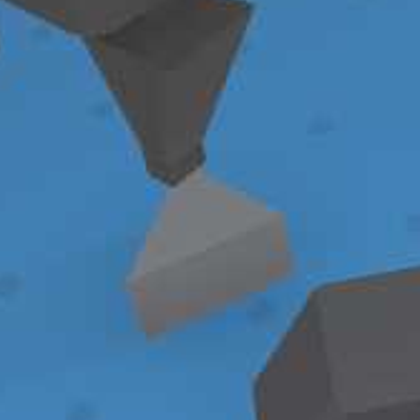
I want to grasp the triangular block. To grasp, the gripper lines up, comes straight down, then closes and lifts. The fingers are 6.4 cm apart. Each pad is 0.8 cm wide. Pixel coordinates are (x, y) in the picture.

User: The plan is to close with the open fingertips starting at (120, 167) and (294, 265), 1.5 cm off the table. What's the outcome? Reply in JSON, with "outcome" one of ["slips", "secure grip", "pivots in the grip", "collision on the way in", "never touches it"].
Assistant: {"outcome": "secure grip"}
